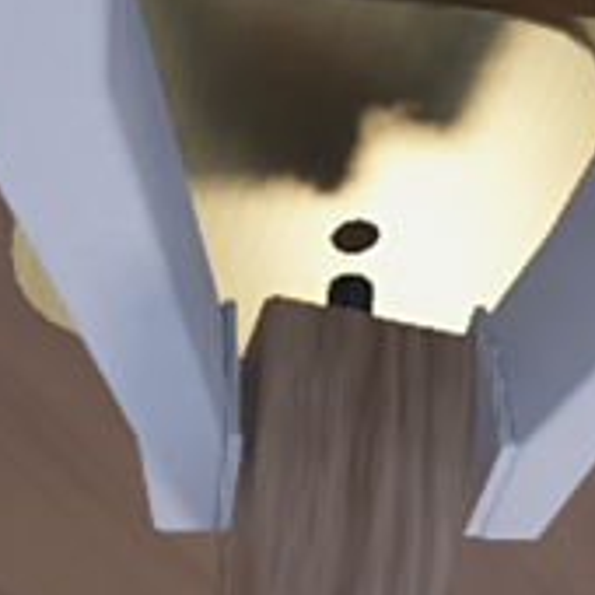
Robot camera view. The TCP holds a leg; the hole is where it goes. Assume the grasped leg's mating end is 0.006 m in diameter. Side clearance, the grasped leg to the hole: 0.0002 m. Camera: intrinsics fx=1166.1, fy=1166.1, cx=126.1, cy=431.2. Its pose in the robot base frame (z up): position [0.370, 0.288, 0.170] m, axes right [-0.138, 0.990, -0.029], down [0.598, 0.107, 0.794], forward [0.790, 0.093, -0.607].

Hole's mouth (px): [355, 237]
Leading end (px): [351, 286]
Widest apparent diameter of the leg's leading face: 49 px
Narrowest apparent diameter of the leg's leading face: 31 px
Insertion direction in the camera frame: [0.03, -0.79, 0.61]
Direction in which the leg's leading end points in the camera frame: [0.16, -0.84, 0.52]
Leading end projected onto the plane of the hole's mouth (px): [345, 235]
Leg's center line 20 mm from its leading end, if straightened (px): [367, 417]
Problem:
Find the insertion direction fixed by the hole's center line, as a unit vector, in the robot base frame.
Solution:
[0.00, 0.00, -1.00]
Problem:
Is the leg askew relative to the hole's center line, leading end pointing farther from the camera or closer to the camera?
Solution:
Closer
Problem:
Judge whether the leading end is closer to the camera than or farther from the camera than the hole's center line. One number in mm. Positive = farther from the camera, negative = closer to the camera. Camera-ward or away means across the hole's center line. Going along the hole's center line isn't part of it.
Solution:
0
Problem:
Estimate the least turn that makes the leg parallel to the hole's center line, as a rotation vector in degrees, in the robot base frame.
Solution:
[-7, -7, 0]
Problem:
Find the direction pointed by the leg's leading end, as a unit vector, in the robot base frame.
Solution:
[-0.11, 0.11, -0.99]
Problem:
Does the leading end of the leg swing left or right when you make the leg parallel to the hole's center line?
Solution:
Left
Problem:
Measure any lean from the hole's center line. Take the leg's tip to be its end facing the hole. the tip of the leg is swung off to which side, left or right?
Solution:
right
